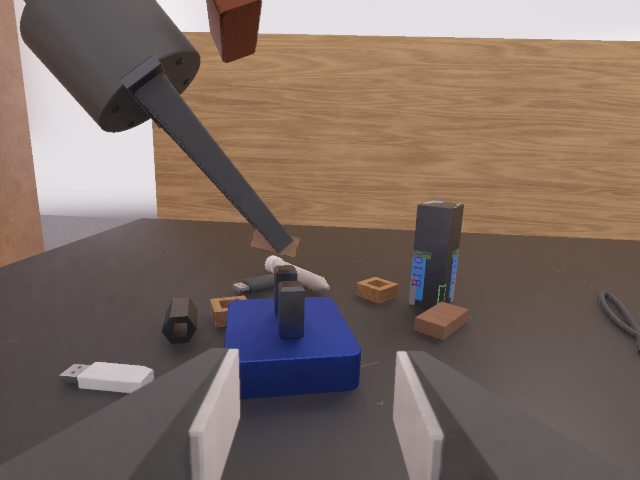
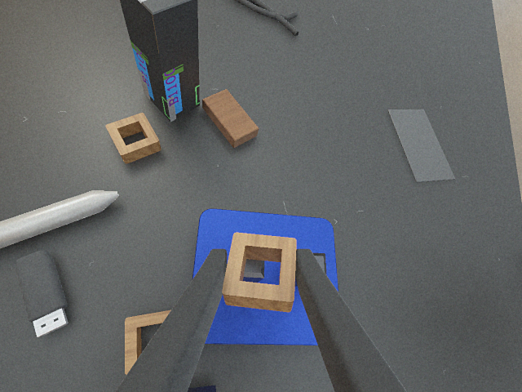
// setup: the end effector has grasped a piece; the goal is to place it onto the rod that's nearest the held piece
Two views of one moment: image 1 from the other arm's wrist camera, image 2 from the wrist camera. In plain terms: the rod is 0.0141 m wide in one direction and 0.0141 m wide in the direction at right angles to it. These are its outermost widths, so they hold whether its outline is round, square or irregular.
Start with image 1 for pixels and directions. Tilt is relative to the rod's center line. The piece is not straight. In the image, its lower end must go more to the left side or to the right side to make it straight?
right
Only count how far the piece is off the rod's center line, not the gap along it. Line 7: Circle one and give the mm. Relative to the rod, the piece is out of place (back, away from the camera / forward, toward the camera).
Forward, toward the camera, 3.8 mm
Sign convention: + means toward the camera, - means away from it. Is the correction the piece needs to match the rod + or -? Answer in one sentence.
The correction is -.
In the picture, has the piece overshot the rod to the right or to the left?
It has overshot to the left.
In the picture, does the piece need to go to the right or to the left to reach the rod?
It needs to go to the right.
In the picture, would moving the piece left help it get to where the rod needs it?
No
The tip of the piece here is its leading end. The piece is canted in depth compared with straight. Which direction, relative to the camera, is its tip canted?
Toward the camera
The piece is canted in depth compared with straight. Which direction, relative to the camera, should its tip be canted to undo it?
Away from the camera
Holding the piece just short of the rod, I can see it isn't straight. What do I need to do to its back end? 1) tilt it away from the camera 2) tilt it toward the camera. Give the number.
2
